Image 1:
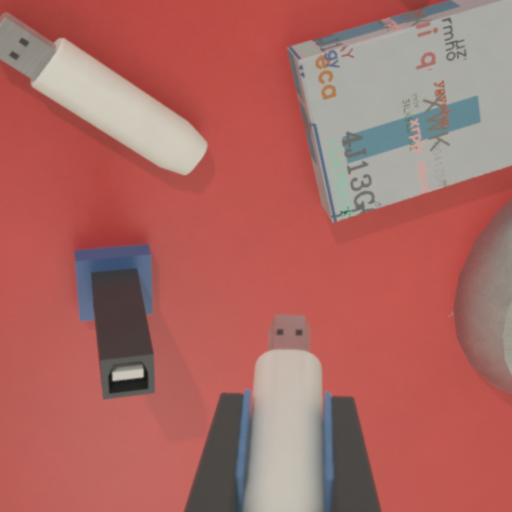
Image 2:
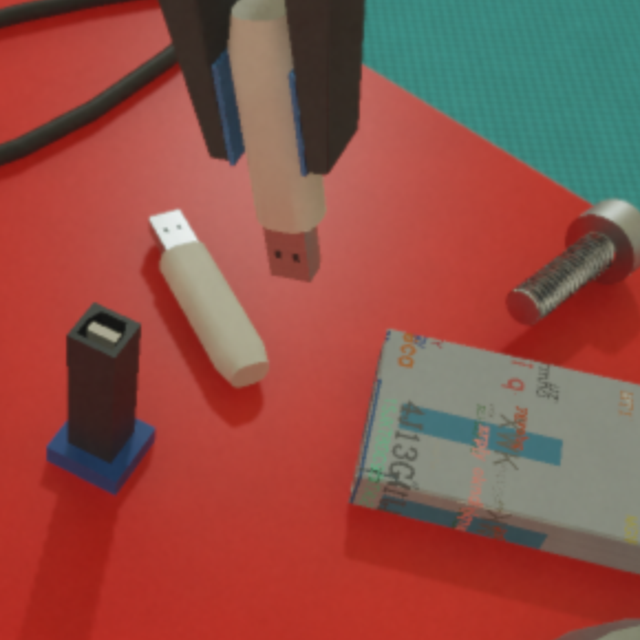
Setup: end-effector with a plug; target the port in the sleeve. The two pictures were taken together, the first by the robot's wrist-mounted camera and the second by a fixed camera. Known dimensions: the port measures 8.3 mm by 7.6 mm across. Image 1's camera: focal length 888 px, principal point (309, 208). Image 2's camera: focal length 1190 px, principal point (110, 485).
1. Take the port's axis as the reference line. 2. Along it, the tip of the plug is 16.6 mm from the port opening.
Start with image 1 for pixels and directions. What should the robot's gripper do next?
Swing the plug's tail end 15° right, pivoting on its tip. Shift the plug 33.6 mm left and 12.4 mm farther from the camera. Then guide it straight in.

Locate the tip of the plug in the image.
(289, 329)

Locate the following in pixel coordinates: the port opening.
(128, 377)

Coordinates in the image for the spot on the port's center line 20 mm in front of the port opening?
(137, 440)

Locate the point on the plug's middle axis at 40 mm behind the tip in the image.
(284, 486)

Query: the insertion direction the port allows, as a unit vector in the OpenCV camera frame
[-0.26, -0.45, 0.85]

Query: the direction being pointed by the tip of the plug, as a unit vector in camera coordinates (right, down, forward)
[0.00, -0.49, 0.87]

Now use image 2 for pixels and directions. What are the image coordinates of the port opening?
(104, 329)

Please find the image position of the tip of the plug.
(298, 267)

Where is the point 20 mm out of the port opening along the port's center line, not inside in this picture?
(105, 255)

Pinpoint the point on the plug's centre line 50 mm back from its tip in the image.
(264, 19)

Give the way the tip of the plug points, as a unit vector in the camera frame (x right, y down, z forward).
[0.23, 0.63, 0.75]

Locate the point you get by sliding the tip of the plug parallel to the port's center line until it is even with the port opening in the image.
(286, 326)

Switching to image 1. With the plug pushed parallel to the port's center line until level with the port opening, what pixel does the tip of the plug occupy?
(270, 284)

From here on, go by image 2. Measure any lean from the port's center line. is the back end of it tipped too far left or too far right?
left

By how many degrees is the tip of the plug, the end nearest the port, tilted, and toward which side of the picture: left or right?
15° to the right

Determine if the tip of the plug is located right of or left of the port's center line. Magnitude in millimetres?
Right, 35.3 mm

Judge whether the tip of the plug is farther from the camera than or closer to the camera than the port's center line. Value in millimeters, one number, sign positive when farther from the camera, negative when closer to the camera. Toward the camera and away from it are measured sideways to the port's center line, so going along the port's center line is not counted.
5.9

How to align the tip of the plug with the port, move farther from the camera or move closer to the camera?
Closer
